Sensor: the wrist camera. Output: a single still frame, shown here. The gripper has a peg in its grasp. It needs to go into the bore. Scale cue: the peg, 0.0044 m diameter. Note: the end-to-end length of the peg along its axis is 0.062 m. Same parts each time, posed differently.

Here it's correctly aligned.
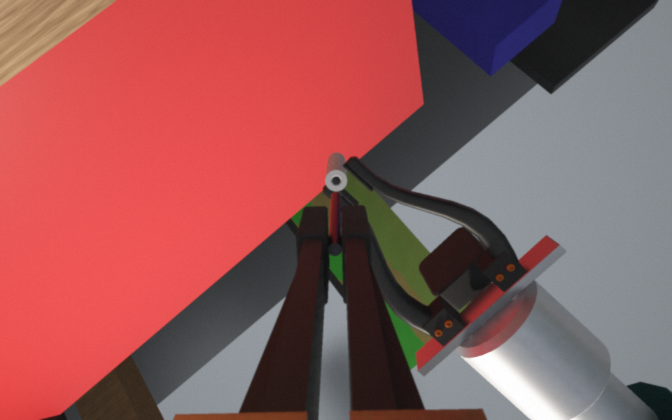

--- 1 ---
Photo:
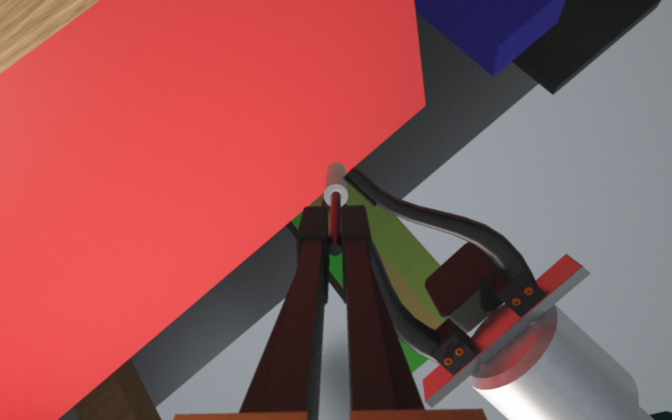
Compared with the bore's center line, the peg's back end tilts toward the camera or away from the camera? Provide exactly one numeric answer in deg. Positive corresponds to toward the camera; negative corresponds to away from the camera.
0.0
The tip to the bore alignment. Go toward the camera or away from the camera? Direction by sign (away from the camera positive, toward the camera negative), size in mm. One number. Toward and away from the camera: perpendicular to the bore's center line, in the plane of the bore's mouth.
1.7

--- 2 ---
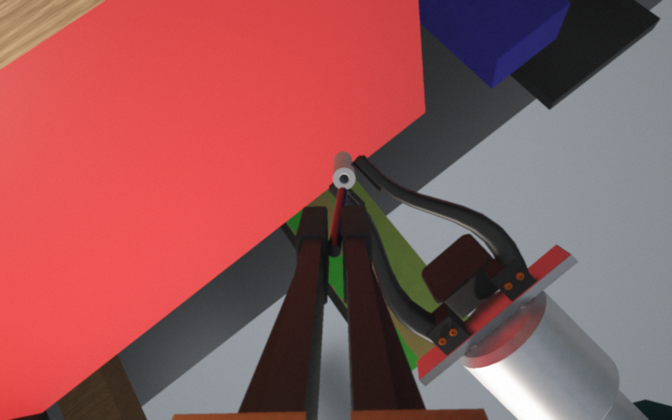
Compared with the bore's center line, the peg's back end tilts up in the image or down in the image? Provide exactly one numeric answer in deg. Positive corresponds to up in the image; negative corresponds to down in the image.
-3.3
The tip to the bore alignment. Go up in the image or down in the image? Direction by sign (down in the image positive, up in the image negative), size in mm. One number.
-1.0

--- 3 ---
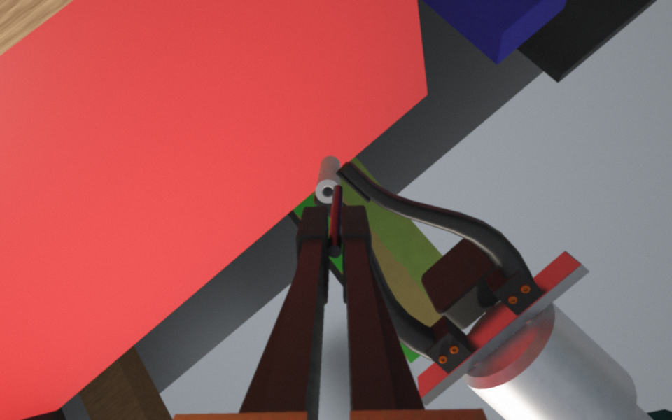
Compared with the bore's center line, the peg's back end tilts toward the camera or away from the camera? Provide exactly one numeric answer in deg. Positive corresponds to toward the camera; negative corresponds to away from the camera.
-2.3
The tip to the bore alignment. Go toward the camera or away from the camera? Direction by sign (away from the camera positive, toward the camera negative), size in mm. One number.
1.9

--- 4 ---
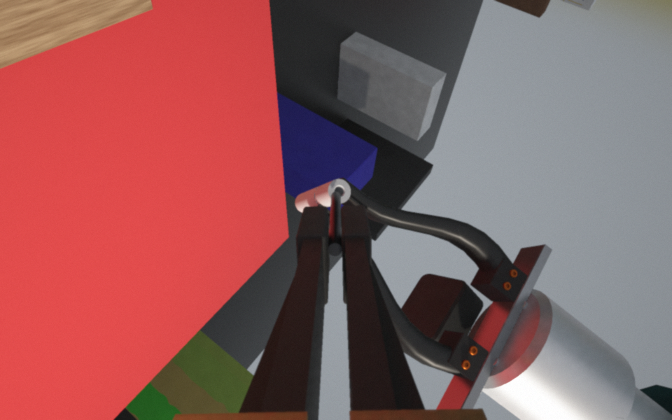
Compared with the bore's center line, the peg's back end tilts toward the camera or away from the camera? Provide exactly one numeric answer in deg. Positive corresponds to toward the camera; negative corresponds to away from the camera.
28.7
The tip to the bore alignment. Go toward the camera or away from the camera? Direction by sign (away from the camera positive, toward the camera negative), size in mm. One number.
3.6

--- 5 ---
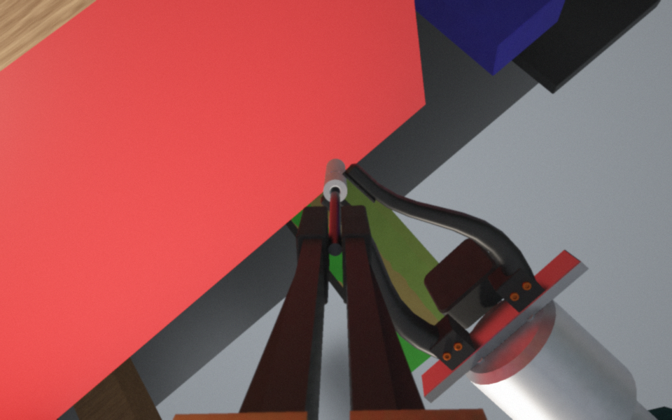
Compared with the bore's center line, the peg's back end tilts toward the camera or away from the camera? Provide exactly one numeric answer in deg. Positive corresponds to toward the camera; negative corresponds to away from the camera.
0.0
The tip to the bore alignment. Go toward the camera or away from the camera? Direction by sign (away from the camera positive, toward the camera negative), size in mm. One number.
-0.1

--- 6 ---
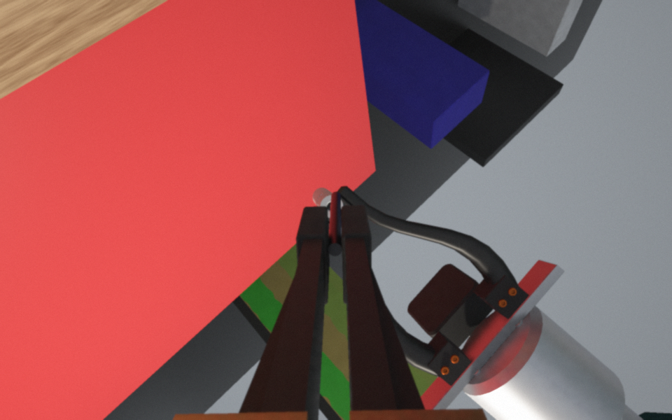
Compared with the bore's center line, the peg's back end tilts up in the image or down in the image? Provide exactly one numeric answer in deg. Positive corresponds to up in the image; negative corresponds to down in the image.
-10.5
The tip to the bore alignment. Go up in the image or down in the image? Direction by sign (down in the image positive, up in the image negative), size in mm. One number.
6.7

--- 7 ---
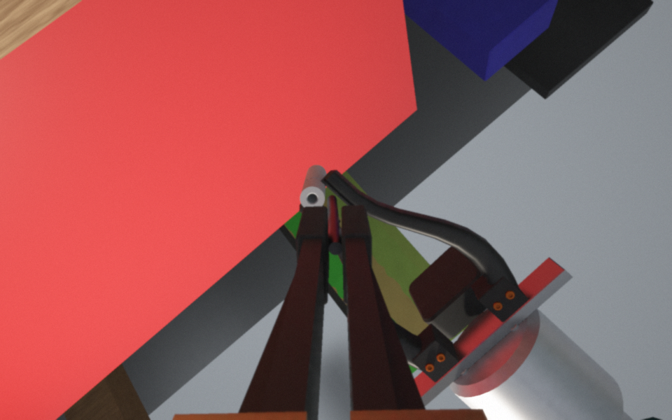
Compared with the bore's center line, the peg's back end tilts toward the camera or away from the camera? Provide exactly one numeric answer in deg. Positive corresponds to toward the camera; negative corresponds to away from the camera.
1.4
